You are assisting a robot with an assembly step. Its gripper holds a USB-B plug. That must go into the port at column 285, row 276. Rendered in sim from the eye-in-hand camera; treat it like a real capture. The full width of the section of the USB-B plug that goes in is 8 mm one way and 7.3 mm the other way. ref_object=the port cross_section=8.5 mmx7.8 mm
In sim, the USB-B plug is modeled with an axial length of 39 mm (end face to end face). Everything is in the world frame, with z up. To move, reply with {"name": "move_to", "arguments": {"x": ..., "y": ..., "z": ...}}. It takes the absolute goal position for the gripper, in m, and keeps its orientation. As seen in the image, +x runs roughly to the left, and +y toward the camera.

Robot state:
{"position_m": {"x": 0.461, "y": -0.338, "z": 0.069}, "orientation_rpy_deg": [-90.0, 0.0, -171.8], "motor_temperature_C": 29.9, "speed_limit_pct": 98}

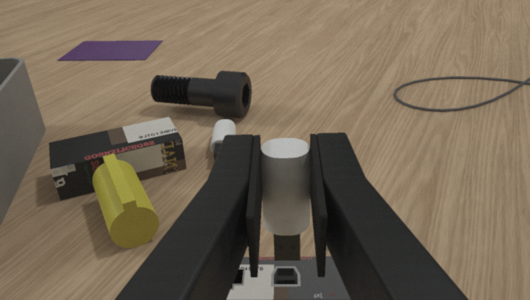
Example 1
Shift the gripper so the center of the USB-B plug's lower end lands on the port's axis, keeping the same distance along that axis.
{"name": "move_to", "arguments": {"x": 0.463, "y": -0.347, "z": 0.069}}

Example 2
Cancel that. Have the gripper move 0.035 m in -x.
{"name": "move_to", "arguments": {"x": 0.426, "y": -0.338, "z": 0.069}}
